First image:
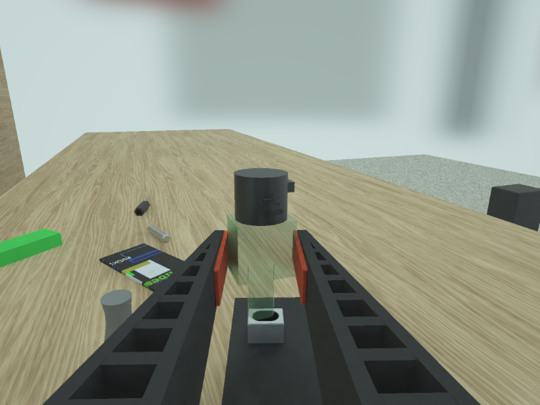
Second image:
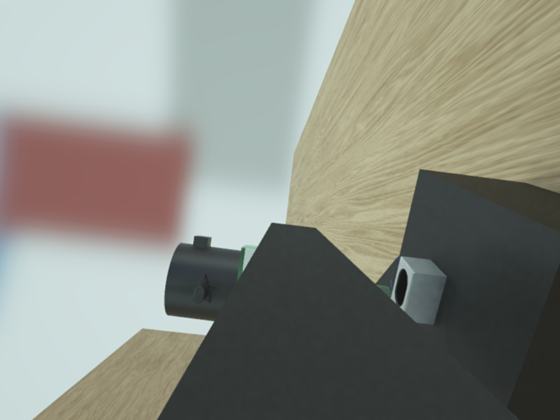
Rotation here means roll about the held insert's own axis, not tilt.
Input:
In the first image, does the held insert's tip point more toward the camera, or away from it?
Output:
Away
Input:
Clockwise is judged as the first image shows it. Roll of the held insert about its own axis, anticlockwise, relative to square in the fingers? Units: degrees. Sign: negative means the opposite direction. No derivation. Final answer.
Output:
+19
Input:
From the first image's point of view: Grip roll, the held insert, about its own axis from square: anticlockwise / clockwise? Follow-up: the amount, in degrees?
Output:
19 degrees anticlockwise
